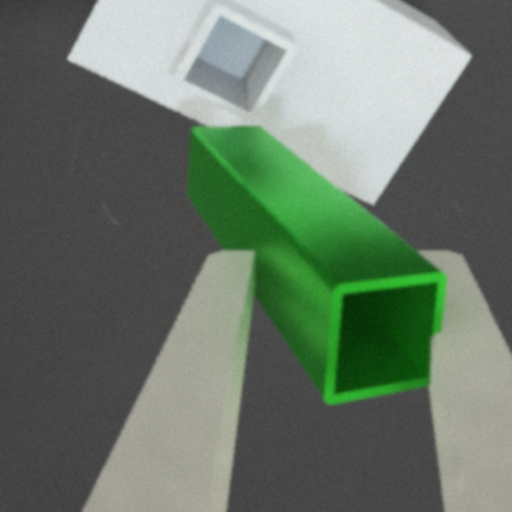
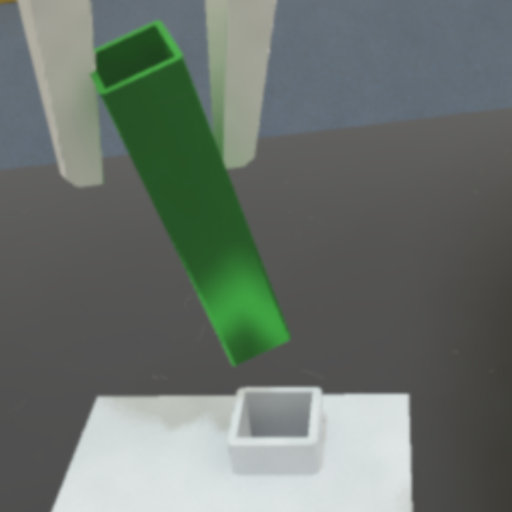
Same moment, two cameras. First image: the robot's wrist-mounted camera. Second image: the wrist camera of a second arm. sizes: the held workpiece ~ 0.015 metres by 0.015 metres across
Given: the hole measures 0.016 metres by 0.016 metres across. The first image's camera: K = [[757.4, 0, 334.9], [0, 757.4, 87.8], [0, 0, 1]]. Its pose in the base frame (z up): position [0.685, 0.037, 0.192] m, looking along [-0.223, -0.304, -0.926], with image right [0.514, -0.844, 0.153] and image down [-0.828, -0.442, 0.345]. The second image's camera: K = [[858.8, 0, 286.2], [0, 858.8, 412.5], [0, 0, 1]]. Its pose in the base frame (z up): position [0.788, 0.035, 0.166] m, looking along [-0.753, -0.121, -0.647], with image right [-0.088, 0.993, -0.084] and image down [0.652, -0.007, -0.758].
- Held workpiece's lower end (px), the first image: [225, 161]
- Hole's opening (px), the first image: [235, 65]
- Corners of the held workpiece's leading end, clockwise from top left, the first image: [190, 126], [263, 124], [259, 195], [187, 199]
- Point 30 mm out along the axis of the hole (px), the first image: [241, 120]
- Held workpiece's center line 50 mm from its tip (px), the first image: [319, 263]
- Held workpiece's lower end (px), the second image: [251, 331]
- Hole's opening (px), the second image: [275, 414]
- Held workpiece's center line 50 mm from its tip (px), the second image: [175, 157]
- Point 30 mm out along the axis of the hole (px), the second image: [261, 302]
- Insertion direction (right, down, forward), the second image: [0.08, 0.76, 0.65]
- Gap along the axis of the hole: 12 mm
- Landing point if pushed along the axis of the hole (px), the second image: [257, 371]
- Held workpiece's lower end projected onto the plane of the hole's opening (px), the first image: [224, 138]
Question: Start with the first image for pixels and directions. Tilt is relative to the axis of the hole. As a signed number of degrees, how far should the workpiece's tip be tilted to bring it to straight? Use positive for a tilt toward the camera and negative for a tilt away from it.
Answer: +7.0°
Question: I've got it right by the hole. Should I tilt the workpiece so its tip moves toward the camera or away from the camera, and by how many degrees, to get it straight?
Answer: Tip toward the camera, 7.0°
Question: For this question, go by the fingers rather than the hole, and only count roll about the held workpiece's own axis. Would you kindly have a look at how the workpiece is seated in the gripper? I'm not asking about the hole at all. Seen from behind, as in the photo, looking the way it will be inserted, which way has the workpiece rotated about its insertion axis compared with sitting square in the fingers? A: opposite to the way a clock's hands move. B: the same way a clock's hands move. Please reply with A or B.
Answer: B
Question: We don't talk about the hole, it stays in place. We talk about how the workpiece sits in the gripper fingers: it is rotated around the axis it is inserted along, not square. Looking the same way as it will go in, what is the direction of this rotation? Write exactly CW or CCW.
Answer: CW
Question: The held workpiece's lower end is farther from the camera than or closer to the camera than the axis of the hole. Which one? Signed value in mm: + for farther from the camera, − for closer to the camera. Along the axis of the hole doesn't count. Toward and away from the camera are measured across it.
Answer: 17
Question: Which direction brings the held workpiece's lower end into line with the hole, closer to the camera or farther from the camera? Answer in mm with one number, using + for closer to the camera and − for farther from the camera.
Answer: 17
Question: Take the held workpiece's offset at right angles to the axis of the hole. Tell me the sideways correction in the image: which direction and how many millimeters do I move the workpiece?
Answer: Right, 3 mm
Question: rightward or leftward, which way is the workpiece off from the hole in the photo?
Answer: leftward
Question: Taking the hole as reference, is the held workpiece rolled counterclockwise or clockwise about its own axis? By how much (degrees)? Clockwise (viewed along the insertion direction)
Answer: Counterclockwise, 24.4 deg
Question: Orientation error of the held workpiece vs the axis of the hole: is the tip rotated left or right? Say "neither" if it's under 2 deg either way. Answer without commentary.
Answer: Left
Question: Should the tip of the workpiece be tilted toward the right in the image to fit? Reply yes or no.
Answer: yes
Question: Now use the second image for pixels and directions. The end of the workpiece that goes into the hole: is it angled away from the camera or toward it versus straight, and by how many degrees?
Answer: Away from the camera, 12.0°
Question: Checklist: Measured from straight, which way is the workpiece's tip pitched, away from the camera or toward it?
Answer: The tip is pitched 12.0° away from the camera.
